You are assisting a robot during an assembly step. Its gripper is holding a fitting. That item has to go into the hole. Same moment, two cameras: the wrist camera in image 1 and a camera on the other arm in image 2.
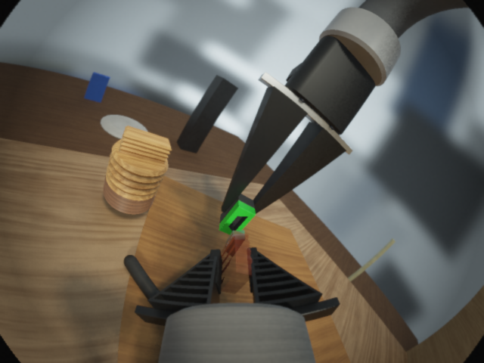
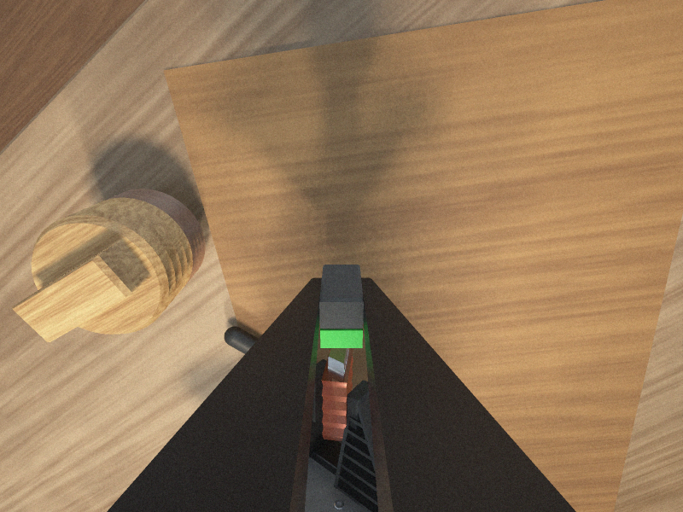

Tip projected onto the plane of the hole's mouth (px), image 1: (233, 224)
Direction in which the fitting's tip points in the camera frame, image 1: [-0.07, -0.43, 0.90]
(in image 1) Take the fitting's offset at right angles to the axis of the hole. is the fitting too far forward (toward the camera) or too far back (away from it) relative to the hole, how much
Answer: too far back, 2.0 mm
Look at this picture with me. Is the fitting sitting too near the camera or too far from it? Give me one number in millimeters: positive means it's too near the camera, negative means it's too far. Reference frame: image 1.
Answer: -2.0 mm
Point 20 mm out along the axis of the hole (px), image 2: (341, 360)
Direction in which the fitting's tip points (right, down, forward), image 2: [0.01, -0.93, -0.36]
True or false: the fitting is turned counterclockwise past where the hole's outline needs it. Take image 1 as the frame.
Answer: True
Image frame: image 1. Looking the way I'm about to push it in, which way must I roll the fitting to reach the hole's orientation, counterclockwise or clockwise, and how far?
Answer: Clockwise, 8°.
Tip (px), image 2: (338, 348)
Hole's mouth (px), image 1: (236, 223)
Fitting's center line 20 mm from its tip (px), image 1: (234, 255)
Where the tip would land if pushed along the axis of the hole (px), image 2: (338, 321)
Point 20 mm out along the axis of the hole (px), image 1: (237, 239)
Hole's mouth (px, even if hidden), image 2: (341, 325)
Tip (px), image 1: (233, 237)
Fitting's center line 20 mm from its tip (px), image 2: (338, 382)
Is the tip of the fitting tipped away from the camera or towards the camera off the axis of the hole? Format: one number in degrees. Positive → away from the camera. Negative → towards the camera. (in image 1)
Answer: 3
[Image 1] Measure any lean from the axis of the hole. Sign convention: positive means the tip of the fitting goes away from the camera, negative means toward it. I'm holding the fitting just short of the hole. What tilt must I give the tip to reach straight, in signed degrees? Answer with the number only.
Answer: -3
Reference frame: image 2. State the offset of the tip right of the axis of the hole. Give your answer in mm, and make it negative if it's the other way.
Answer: -1.3
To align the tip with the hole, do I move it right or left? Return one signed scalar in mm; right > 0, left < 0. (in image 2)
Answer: 1.3
